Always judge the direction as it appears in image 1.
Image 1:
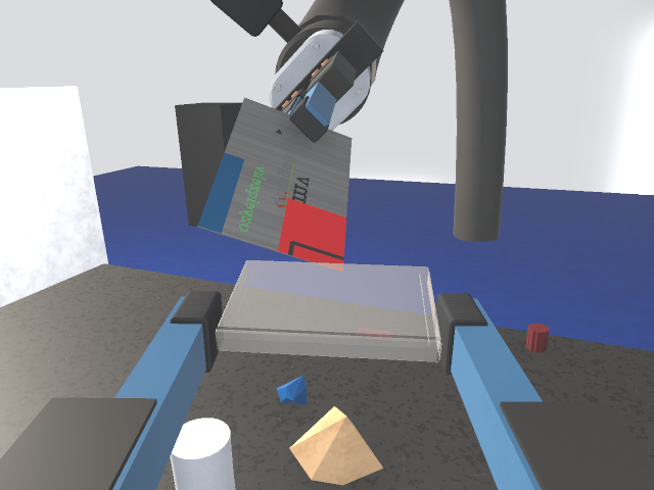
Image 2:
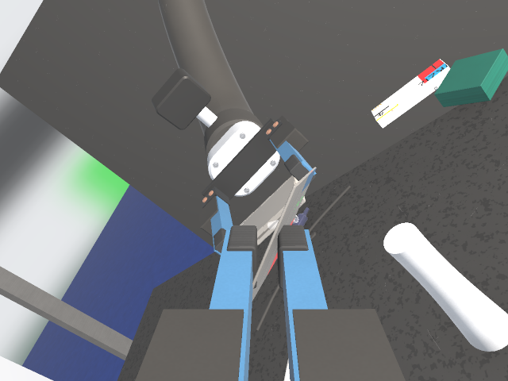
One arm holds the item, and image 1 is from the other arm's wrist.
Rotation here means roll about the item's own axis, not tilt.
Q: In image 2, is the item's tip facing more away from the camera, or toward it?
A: Away
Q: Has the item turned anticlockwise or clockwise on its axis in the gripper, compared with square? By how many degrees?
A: Anticlockwise, 23 degrees
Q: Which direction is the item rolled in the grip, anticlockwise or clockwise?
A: Anticlockwise
